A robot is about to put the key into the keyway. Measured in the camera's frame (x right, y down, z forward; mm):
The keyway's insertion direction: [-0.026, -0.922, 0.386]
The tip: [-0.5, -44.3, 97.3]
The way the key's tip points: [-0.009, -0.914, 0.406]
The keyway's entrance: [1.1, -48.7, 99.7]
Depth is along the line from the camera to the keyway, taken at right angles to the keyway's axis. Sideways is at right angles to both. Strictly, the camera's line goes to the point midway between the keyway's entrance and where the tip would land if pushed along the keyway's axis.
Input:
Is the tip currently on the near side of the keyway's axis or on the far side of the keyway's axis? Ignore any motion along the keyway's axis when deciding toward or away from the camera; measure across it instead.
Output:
near side
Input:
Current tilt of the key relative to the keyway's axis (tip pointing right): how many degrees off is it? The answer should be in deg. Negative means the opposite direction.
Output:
1
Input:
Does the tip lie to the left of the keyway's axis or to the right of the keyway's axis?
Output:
left
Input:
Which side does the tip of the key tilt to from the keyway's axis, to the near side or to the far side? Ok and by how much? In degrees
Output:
1° to the far side
